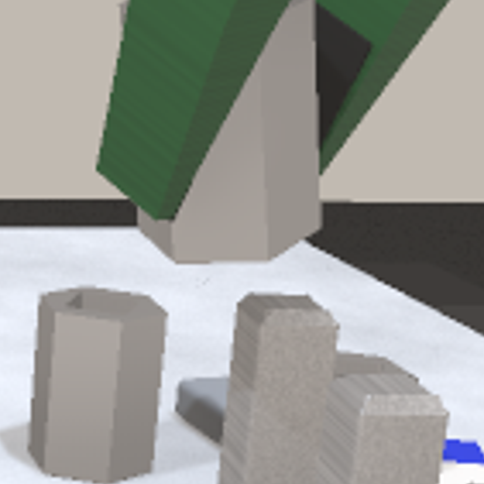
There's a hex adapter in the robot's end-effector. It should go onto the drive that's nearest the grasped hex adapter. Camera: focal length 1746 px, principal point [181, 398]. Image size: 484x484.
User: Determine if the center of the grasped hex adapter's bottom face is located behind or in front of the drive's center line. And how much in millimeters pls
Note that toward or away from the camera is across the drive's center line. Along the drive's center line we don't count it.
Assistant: 2 mm in front
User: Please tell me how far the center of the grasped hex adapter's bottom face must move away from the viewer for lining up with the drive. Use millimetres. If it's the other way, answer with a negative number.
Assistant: +2
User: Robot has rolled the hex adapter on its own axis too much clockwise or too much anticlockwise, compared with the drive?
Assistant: anticlockwise
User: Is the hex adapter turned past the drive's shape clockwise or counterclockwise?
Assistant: counterclockwise
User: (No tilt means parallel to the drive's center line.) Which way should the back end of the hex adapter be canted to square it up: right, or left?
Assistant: It should be canted right.
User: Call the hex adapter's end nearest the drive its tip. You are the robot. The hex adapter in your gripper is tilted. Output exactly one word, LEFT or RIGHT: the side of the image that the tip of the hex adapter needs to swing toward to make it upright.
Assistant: LEFT
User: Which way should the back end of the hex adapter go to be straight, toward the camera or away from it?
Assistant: Away from the camera, by 12°.
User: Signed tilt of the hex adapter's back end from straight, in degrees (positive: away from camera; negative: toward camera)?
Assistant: -12°
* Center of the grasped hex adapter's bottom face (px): [229, 230]
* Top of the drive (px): [289, 301]
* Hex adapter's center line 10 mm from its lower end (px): [225, 167]
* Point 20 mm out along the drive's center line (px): [304, 171]
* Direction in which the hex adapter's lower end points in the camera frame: [0.07, 0.87, 0.48]
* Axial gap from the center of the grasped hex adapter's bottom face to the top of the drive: 10 mm
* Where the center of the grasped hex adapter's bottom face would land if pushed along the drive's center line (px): [222, 298]
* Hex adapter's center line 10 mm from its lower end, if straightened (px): [236, 164]
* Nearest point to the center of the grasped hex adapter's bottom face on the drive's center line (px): [297, 234]
